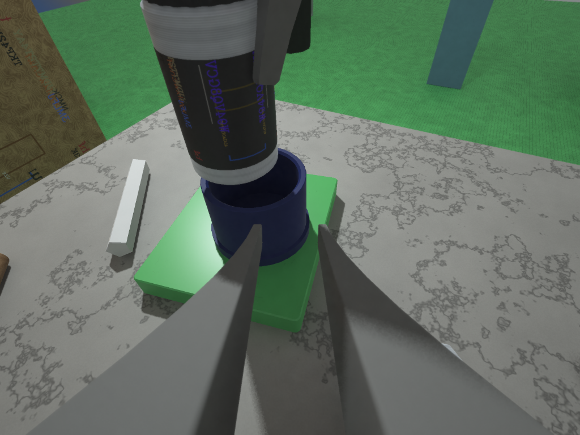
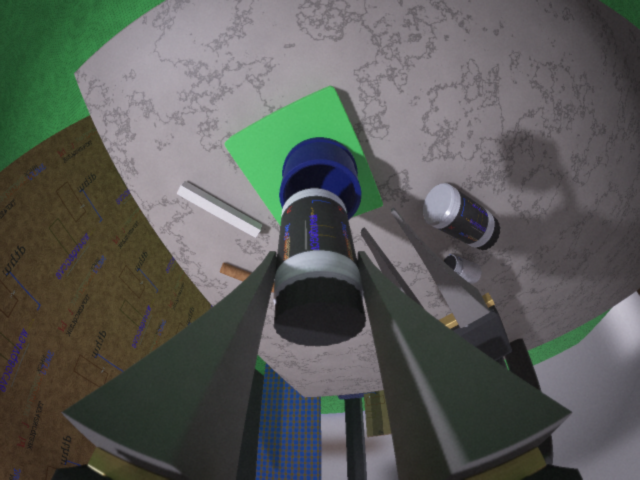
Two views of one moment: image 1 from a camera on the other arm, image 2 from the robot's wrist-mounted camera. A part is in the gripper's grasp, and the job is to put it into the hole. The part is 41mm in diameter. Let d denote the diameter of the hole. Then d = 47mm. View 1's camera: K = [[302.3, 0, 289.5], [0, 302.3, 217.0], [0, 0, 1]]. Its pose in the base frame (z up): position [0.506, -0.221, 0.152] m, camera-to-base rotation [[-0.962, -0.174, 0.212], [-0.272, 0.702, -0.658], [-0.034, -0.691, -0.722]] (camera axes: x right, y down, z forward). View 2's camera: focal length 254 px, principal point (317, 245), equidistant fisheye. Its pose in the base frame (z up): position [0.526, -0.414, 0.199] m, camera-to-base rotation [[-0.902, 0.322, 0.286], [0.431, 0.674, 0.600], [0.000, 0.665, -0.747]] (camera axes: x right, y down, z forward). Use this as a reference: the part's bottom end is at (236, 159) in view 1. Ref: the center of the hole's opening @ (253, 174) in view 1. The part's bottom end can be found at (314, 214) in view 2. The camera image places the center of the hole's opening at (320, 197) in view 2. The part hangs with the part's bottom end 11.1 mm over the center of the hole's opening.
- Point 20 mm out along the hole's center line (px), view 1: (248, 140)
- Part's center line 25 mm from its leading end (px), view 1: (227, 112)
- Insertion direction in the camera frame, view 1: [0.03, 0.69, 0.72]
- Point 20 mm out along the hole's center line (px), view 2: (320, 215)
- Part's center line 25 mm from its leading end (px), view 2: (315, 240)
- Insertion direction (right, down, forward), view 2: [0.00, -0.66, 0.75]
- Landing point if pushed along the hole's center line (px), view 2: (314, 205)
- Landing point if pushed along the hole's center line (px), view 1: (239, 177)

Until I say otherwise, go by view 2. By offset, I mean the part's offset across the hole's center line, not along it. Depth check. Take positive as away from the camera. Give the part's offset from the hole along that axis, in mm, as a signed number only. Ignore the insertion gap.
+5.9

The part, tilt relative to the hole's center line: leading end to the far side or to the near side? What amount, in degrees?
Near side, 1°

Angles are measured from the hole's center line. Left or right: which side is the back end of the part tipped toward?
Right

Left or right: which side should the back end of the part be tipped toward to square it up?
Left

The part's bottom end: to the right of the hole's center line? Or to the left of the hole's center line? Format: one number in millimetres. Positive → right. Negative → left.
-4.1

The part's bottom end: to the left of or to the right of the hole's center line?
Left
